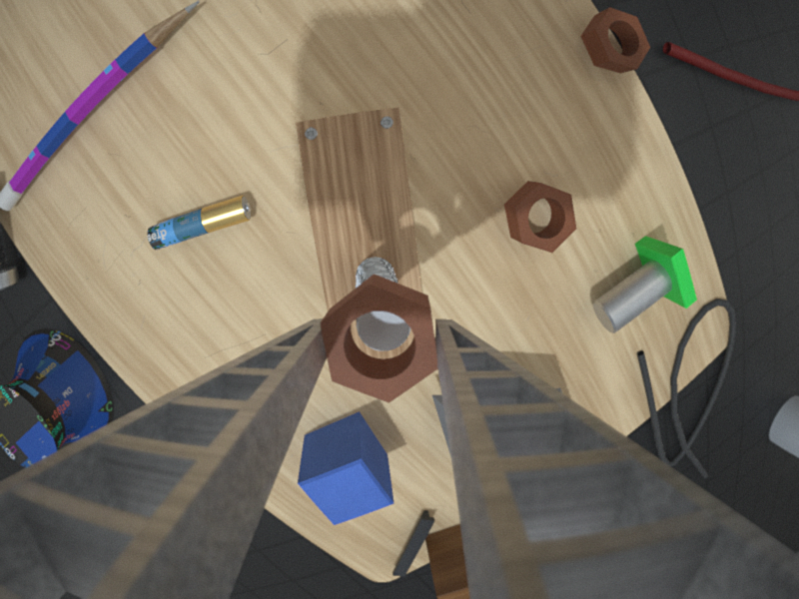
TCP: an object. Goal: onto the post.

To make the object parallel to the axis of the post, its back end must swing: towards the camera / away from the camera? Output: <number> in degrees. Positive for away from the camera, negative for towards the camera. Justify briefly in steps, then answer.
If it were straight, the object would be seen about 23° from end-on
It's seen about 18° from end-on
Its back end leans 23 - 18 = 5° towards the camera, so its leading end points away from the camera
So: 5

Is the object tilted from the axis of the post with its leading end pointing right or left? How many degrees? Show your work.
Leading end at [382, 328]
10 mm back along its center line: [380, 341]
If it were straight, that would be at [385, 344]
The difference has a component of 4.4 px left
At about 4.19 px/mm, that's 4.4 / 4.19 = 1.1 mm
Its back end leans asin(1.1 / 10) = 6° that way, so its leading end points right
So: 6° right

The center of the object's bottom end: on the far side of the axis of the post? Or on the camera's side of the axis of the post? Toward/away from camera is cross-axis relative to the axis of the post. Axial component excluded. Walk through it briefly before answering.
Leading end at [382, 328], post at [384, 327]
Gap along the axis ≈ 8.7 mm
Pushed straight on, it lands at [380, 317]
Its miss has a component of 10.5 px towards the camera
Scale that way ≈ 3.3 px/mm
Offset = 10.5 / 3.3 = 3.2 mm
So: camera's side

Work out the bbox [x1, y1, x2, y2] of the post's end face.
[358, 303, 409, 350]

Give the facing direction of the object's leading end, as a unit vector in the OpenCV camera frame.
[0.02, -0.23, 0.97]

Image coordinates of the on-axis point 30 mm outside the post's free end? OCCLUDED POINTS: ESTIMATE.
[393, 378]
